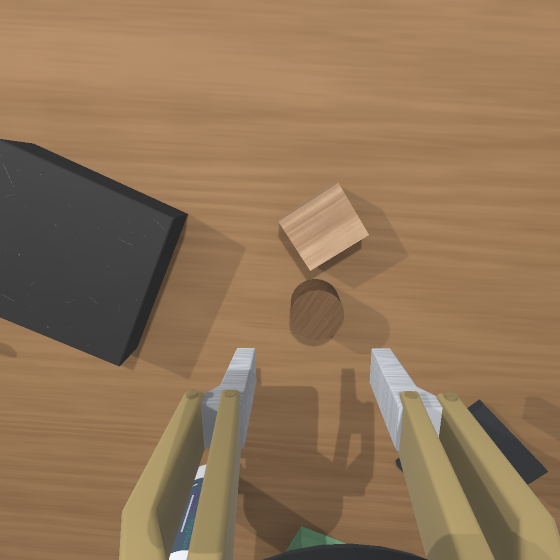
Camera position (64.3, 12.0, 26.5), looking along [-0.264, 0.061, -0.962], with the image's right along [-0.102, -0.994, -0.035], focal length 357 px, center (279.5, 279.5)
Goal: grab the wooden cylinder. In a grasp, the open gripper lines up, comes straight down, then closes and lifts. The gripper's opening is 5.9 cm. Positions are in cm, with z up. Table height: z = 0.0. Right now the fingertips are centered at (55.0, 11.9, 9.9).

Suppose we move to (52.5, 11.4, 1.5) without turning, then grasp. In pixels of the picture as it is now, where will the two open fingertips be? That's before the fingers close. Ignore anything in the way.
(276, 338) and (354, 338)

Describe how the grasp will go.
A finger catches its edge, and pushes it aside.

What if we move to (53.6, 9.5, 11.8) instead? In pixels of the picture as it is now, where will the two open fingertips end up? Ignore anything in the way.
(305, 407) and (431, 409)

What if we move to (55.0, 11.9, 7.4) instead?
(260, 343) and (361, 344)
